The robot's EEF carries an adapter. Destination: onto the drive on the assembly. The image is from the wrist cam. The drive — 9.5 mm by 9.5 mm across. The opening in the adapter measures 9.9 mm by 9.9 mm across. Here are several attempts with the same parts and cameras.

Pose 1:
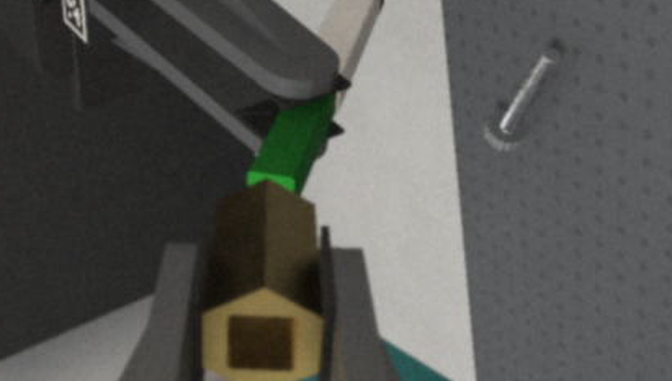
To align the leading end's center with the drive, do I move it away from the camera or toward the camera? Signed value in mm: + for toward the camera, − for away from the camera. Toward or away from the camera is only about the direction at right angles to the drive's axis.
-9.6
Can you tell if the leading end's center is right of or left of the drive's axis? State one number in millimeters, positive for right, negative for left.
1.5
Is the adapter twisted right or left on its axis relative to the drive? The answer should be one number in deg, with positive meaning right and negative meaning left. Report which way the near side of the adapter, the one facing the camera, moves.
1
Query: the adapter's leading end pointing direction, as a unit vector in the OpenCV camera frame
[0.05, -0.54, 0.84]

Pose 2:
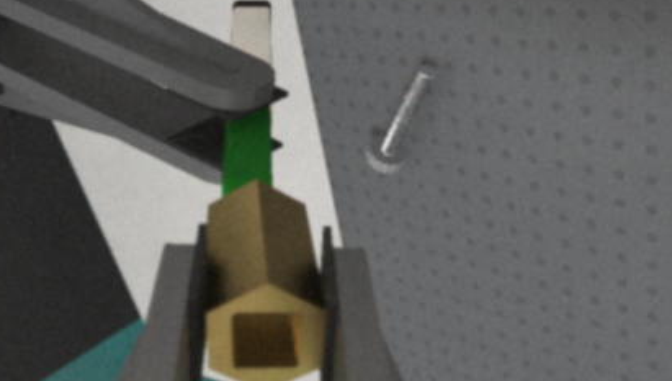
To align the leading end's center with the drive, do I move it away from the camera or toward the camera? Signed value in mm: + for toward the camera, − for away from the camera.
-1.2
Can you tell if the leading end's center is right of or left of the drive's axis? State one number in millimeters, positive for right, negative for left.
1.7
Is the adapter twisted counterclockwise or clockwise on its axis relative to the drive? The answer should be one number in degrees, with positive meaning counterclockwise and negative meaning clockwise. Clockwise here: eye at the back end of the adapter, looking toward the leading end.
-1
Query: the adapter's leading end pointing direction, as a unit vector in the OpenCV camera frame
[-0.02, -0.51, 0.86]
